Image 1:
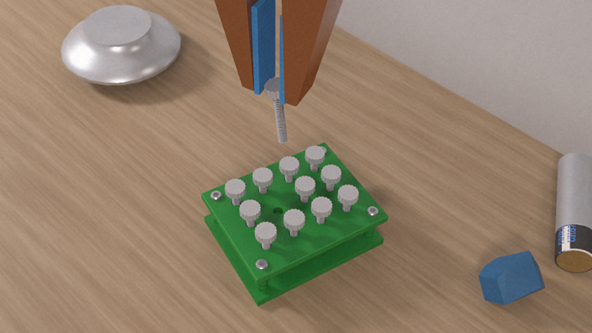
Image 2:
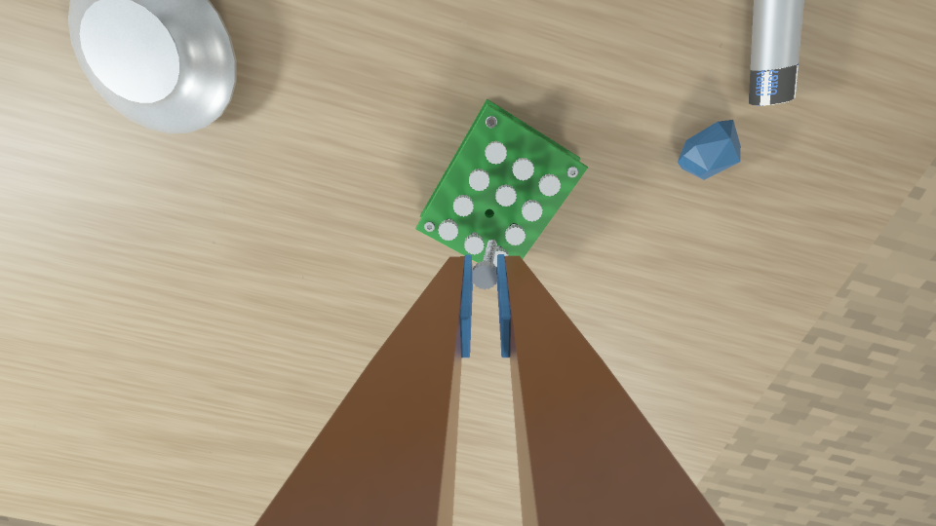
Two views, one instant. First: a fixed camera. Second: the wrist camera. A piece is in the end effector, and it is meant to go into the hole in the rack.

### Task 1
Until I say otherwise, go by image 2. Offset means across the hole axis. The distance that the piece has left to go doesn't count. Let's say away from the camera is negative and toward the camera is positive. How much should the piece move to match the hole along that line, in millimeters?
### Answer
-3 mm

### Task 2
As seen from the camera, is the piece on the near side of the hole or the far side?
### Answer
near

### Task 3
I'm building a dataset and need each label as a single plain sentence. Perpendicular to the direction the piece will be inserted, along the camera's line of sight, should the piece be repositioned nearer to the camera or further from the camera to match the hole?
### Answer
It should be repositioned further from the camera.

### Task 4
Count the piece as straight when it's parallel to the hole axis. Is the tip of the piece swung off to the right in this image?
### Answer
Yes.
